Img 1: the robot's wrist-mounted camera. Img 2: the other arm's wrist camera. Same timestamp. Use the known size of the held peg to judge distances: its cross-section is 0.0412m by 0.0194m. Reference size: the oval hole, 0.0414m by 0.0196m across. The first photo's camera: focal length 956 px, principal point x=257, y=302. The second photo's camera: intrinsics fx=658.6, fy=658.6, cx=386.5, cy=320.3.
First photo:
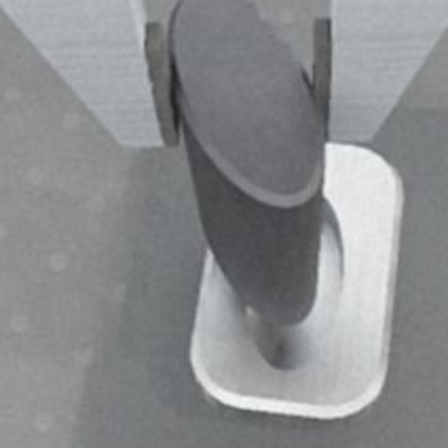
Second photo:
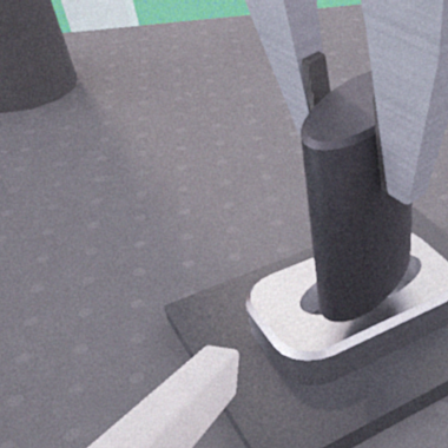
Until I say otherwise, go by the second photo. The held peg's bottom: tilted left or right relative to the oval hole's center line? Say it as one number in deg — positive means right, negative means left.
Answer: 0
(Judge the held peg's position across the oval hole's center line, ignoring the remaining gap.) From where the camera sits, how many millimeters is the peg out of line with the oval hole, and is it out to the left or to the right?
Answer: 1 mm, to the right
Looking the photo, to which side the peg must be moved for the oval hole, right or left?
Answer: Left
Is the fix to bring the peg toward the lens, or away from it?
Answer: Away from the lens, 9 mm.
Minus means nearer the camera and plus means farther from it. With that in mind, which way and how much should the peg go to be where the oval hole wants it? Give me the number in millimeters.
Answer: +9 mm
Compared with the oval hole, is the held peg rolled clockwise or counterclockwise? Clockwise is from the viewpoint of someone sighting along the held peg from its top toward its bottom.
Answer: counterclockwise
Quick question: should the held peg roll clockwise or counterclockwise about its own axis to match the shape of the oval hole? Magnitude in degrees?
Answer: 30° clockwise
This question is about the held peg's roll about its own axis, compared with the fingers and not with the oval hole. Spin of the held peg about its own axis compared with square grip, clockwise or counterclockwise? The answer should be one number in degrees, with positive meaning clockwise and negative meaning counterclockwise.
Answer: -22
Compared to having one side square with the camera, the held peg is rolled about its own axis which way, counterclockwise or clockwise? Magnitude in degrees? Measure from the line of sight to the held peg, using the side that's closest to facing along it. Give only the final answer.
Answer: 29° clockwise
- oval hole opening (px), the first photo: x=295, y=275
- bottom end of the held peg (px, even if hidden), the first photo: x=256, y=236
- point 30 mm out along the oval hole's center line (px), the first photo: x=297, y=209
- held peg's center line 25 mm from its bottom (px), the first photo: x=251, y=174
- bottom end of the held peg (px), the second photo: x=366, y=277
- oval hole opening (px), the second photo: x=362, y=282
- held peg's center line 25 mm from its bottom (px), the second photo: x=364, y=202
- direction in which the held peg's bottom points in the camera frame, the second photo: [0.01, 0.71, 0.70]
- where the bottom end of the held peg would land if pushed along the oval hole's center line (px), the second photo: x=367, y=302
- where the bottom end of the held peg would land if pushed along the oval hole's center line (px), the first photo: x=258, y=255
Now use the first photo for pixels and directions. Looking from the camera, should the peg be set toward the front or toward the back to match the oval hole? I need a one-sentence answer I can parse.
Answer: It should be set toward the front.
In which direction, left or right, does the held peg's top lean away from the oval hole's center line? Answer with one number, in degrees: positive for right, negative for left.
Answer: 0
